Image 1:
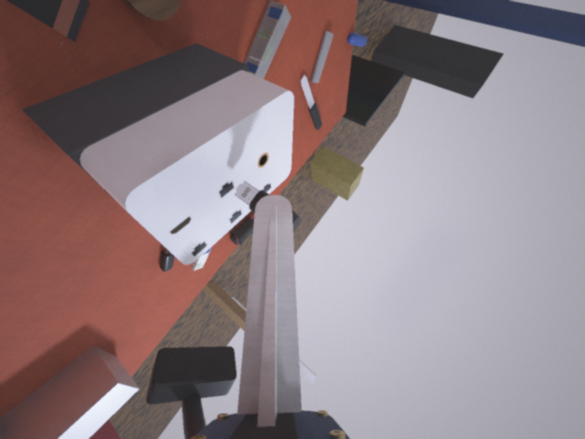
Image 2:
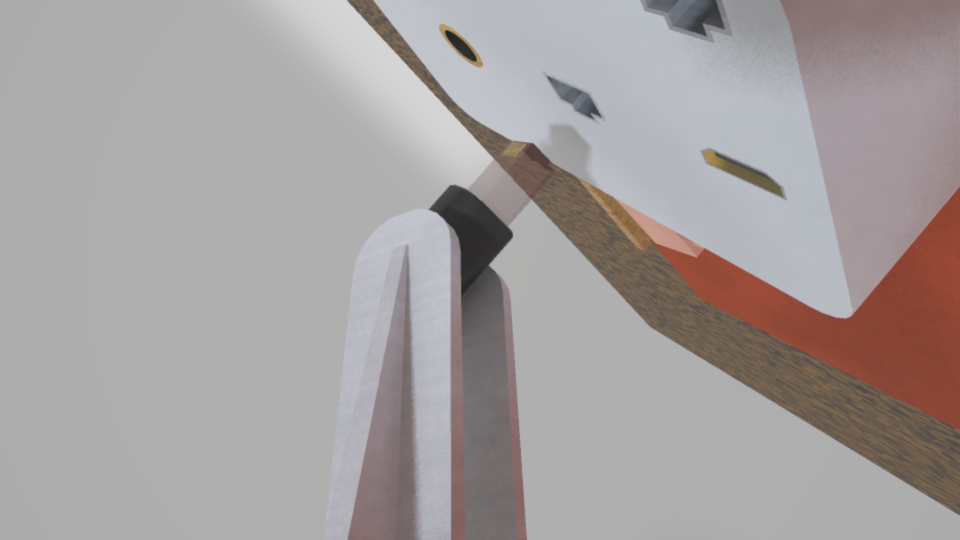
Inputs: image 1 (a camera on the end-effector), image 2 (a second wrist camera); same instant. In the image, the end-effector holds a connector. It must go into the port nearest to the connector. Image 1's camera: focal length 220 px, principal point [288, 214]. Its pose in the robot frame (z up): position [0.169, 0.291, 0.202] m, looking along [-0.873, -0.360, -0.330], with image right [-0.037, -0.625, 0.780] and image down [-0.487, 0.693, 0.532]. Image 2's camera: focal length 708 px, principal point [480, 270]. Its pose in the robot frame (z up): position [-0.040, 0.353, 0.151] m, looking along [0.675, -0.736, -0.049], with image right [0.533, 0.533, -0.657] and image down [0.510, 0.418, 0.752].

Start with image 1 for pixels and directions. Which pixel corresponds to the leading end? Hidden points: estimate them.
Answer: [241, 189]
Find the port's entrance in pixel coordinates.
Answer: [226, 189]
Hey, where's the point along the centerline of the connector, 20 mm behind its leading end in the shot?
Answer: [263, 204]
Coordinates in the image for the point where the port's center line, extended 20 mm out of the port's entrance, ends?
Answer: [247, 204]
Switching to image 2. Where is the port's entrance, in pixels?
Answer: [574, 96]
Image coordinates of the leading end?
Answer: [532, 152]
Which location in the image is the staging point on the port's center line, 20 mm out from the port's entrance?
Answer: [504, 175]
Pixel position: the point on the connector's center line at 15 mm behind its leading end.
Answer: [483, 208]
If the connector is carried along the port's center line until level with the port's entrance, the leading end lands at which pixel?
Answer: [571, 108]
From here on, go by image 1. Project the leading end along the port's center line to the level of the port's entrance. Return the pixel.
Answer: [229, 180]
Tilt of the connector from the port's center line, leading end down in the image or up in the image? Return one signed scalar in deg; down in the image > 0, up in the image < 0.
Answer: 0
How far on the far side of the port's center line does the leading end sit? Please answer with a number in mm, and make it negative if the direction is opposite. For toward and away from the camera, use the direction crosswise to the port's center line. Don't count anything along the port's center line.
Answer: -3.4
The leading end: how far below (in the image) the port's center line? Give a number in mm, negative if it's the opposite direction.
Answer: -6.1
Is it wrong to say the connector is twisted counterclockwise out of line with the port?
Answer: No
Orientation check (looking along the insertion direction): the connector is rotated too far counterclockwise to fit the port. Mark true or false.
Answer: True
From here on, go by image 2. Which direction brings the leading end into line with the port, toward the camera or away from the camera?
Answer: toward
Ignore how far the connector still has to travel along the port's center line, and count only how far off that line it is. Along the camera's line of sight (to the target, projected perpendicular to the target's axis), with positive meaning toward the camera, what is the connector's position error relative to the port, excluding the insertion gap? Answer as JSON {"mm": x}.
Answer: {"mm": -6.9}
